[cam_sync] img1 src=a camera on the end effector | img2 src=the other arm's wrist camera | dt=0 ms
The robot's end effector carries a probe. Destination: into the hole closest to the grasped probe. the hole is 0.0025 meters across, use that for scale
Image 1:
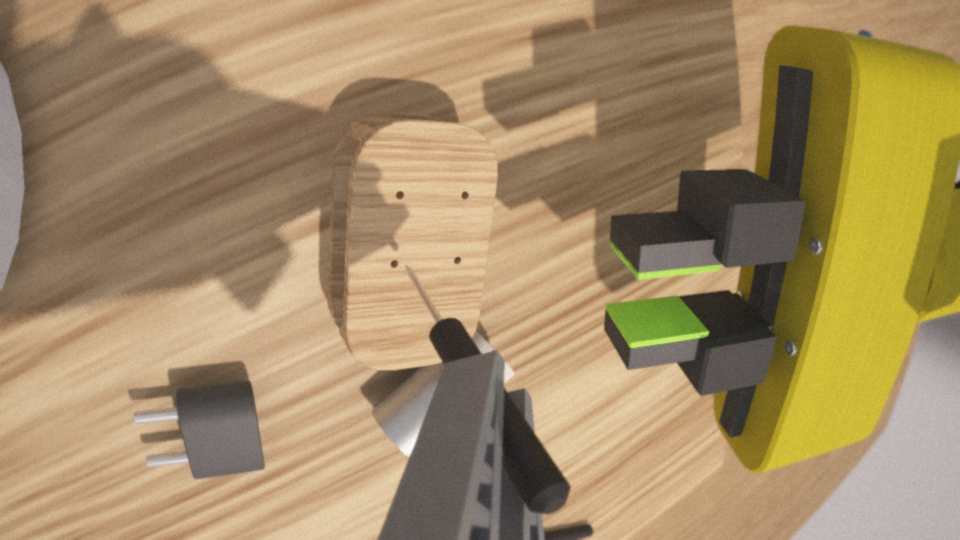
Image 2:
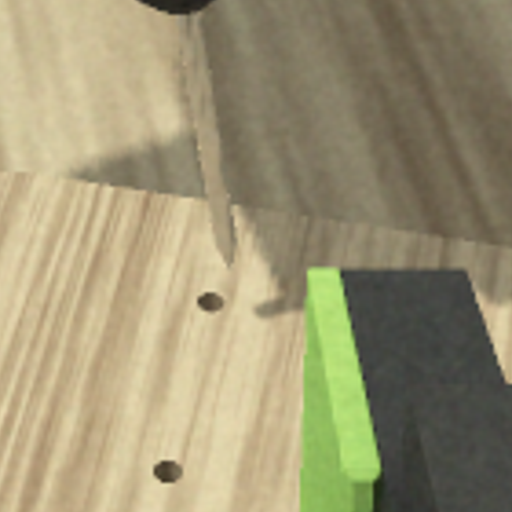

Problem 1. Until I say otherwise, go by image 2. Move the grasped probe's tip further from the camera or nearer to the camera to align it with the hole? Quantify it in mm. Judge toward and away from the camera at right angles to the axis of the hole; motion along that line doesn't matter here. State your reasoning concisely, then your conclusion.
Image 2: leading end at [230, 268], hole at [210, 302]
Image 1: leading end at [406, 265], hole at [394, 264]
Let g be the gap along the axis, d the offset away from image 2's camera, and s the offset to the right in image 2
s ≈ 1.6 mm
In image 2 it looks 3.1 mm out along the axis: 0.7 g + 0.72 d = 3.1
In image 1 it looks 2.5 mm out along the axis: 0.47 g - 0.54 d - 0.7 s = 2.5
Solving: g = 6.0 mm, d = -1.5 mm
Final answer: 1.5 mm further

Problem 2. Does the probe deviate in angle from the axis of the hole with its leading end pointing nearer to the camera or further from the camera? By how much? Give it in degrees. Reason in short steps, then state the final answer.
If it were straight, the probe would be seen about 45° from end-on
It's seen about 49° from end-on
Its back end leans 49 - 45 = 4° further from the camera, so its leading end points nearer to the camera
Final answer: 4° nearer

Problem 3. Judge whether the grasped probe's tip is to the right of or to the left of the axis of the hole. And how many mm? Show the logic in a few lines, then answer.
Leading end at [230, 268], hole at [210, 302]
Gap along the axis ≈ 6.0 mm
Pushed straight in, it lands at [227, 314]
Its miss has a component of 17.1 px to the right
Scale that way ≈ 10.77 px/mm
Offset = 17.1 / 10.77 = 1.6 mm
Final answer: 1.6 mm right
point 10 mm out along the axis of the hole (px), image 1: [406, 276]
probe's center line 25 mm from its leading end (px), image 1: [436, 316]
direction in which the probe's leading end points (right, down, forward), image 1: [-0.41, -0.52, 0.75]
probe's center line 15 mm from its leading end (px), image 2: [208, 138]
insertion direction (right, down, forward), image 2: [-0.02, 0.72, 0.69]
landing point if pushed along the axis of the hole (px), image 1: [398, 258]
